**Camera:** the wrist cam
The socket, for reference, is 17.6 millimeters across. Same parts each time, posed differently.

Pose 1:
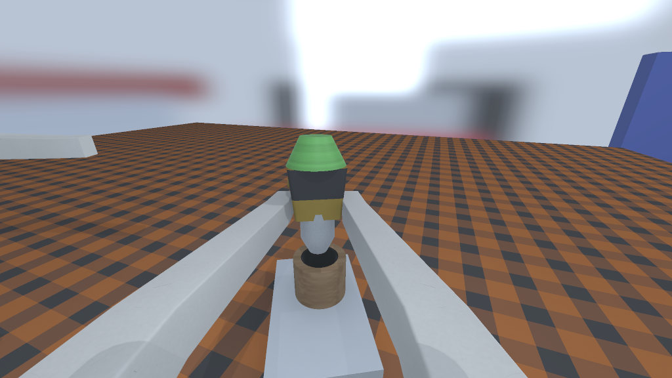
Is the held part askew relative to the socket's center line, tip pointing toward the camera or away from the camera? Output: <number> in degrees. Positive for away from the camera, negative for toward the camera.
-4
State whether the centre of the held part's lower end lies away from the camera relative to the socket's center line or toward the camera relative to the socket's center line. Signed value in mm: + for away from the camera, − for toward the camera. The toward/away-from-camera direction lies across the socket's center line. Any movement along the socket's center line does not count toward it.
1.6
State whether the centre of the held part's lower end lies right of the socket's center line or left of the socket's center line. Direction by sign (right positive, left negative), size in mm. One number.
-0.7

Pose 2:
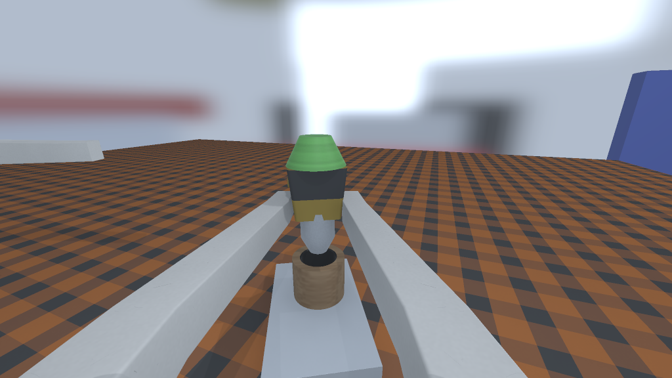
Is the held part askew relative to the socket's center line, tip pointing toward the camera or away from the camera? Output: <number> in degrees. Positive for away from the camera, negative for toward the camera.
0
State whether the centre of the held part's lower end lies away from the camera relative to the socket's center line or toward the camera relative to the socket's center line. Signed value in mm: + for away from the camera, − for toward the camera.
0.2
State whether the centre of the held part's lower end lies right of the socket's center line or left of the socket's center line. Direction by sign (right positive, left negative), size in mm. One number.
0.0

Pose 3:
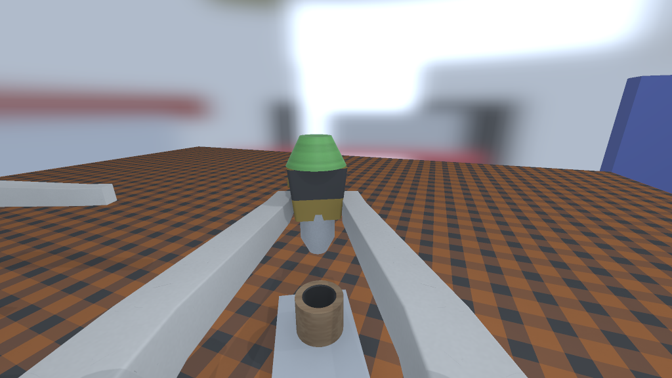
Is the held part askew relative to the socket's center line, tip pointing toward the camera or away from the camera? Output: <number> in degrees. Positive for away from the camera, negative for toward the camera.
0
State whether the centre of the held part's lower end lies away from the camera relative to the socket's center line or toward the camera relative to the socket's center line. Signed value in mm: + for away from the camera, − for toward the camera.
-2.2
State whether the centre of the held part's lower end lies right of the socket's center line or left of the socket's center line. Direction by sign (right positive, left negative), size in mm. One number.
-0.1
